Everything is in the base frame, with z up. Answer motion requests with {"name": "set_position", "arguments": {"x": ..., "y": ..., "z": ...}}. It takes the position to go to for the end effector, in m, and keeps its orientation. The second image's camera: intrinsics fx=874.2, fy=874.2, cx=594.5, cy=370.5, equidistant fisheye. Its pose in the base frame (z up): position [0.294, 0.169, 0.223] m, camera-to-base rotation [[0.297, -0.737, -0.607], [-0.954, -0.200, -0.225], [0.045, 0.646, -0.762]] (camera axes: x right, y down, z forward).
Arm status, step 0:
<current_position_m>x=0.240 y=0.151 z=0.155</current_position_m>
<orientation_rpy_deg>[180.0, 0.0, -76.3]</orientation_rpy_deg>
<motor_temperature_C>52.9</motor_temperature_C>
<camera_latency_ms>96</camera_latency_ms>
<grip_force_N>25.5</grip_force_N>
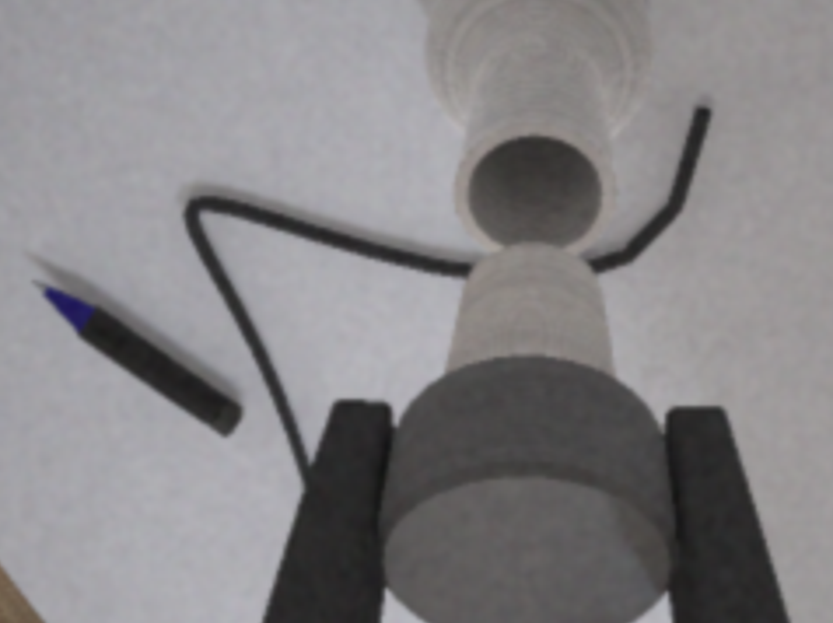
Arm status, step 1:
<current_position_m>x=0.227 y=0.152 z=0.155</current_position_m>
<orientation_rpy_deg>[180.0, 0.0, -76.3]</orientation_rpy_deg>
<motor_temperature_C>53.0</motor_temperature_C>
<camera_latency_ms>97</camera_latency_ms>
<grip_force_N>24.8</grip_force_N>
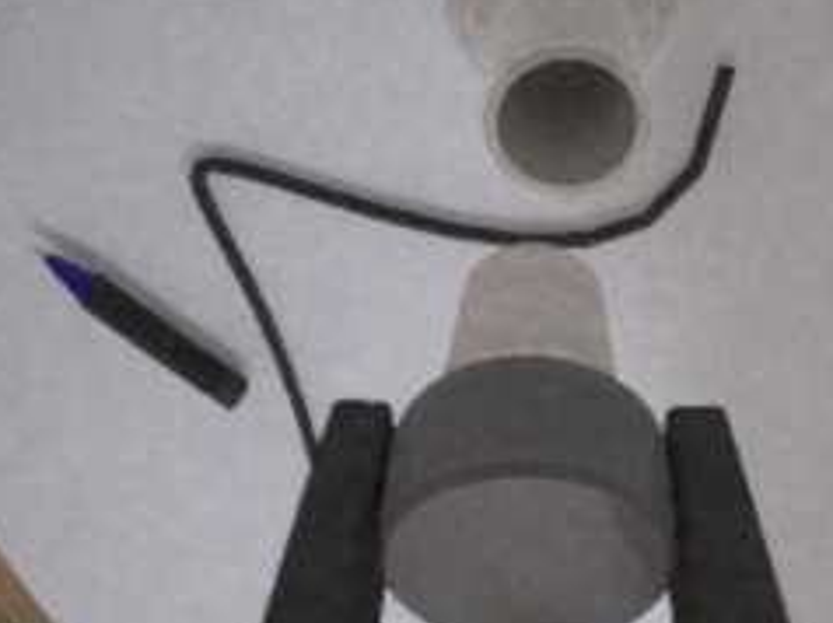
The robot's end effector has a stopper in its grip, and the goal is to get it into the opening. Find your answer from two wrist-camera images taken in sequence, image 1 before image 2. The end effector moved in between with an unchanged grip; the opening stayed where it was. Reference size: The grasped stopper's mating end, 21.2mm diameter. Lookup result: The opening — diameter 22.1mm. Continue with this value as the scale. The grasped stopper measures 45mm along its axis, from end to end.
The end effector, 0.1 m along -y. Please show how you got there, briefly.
Now at x=0.227 y=0.152 z=0.155
Move by x=0.000 y=-0.100 z=0.000
x: 0.227 + 0.000 = 0.227
y: 0.152 - 0.100 = 0.052
z: 0.155 + 0.000 = 0.155
Final answer: {"name": "set_position", "arguments": {"x": 0.227, "y": 0.052, "z": 0.155}}
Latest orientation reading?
[180.0, 0.0, -76.3]
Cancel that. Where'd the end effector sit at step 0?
x=0.240 y=0.151 z=0.155
